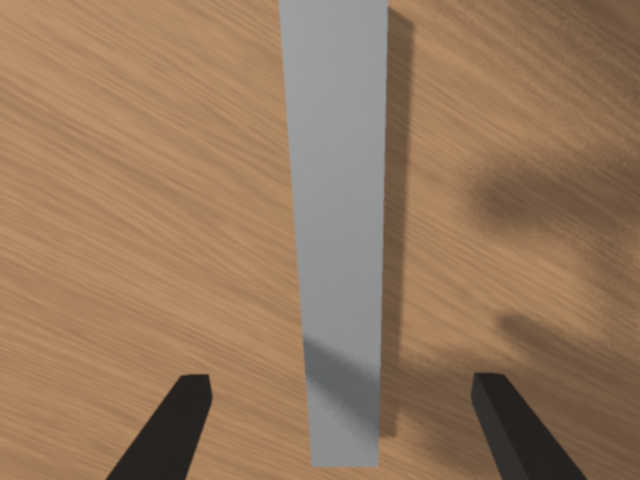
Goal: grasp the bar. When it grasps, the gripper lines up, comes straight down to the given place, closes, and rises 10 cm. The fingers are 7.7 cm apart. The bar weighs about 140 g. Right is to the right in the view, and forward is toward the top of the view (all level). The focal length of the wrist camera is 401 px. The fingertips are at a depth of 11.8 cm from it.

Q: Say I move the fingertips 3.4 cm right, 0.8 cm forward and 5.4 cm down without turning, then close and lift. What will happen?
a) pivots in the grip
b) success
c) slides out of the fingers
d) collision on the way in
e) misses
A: d

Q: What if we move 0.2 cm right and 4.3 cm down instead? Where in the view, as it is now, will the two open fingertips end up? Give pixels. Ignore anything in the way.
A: (246, 306) and (442, 304)
